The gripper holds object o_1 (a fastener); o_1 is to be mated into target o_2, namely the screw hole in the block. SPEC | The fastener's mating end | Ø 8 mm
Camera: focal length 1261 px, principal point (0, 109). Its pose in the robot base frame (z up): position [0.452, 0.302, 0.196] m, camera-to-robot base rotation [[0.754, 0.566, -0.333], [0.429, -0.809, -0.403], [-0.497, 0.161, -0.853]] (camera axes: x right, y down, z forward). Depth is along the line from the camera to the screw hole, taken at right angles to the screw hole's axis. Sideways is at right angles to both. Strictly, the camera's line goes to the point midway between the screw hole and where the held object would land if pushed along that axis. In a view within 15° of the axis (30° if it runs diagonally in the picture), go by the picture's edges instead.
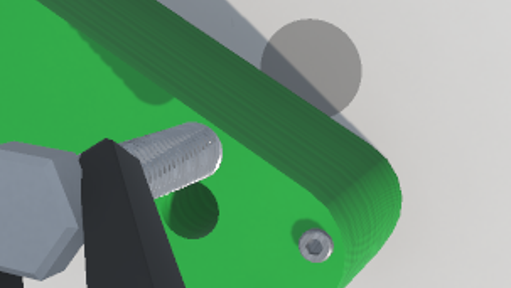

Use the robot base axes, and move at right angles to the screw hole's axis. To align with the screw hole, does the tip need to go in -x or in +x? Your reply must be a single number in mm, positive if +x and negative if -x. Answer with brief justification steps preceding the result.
Move down in the image ≈ 6.5 mm, along [0.90, -0.44, 0.00]
Move away from the camera ≈ 8.6 mm, along [-0.44, -0.90, 0.00]
x: 6.5 × 0.9 + 8.6 × -0.44 = 2.1 mm
So: 2.1
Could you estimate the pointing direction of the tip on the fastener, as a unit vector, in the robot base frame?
[0.04, -0.04, -1.00]
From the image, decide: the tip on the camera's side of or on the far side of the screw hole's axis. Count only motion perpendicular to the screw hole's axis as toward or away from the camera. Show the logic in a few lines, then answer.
Tip at (195, 150), screw hole at (189, 209)
Gap along the axis ≈ 7.2 mm
Pushed straight in, it lands at (214, 141)
Its miss has a component of 56.3 px towards the camera
Scale that way ≈ 6.57 px/mm
Offset = 56.3 / 6.57 = 8.6 mm
So: Camera's side
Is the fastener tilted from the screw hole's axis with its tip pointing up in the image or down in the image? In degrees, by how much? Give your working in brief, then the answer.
Tip at (195, 150)
30 mm back along its center line: (95, 185)
If it were straight, that would be at (98, 201)
The difference has a component of 14.8 px up in the image
At about 8.89 px/mm, that's 14.8 / 8.89 = 1.7 mm
Its back end leans asin(1.7 / 30) = 3° that way, so its tip points down in the image
So: Down, 3°
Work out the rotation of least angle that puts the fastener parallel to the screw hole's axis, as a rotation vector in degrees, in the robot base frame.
[2, 2, 0]
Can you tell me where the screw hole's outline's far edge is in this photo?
(165, 222)
